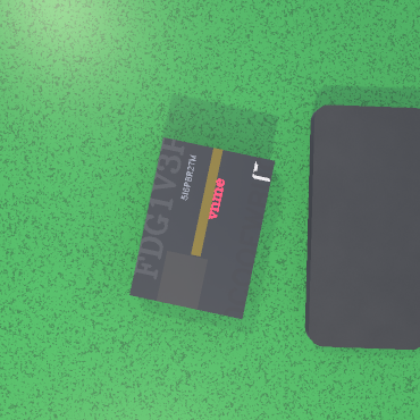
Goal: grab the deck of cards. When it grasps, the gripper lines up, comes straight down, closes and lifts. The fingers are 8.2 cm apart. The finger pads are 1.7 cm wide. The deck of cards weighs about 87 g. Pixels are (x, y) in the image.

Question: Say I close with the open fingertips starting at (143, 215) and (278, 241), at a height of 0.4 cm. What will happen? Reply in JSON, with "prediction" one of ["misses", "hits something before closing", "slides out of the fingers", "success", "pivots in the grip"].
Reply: {"prediction": "success"}
